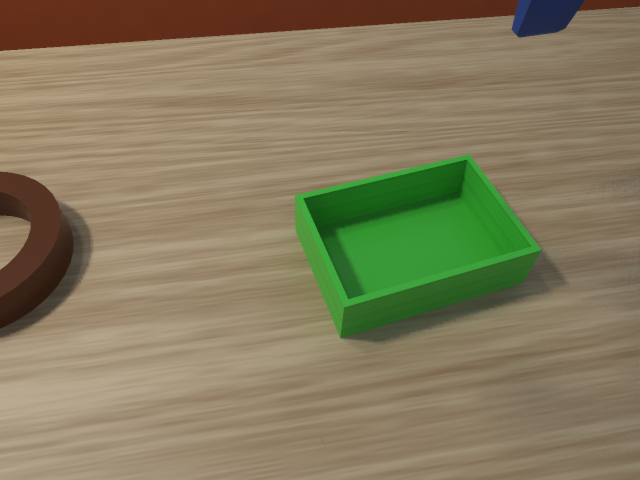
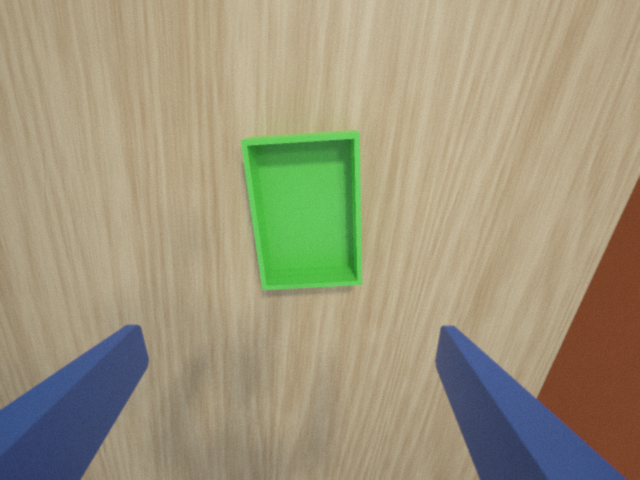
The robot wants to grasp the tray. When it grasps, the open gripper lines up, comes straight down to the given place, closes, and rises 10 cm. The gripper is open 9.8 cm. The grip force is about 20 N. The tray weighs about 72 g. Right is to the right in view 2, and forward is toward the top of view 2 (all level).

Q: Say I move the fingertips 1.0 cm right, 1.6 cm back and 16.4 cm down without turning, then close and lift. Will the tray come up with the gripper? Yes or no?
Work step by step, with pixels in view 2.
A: Open fingertips: (261, 227) and (380, 227)
Their height above the table: 2.1 cm
Way in: a finger hits the tray at (259, 240).
Answer: No

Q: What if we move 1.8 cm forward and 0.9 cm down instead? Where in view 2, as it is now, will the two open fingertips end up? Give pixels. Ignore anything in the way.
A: (147, 282) and (436, 282)

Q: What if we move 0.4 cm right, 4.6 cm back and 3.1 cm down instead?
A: (205, 378) and (411, 378)
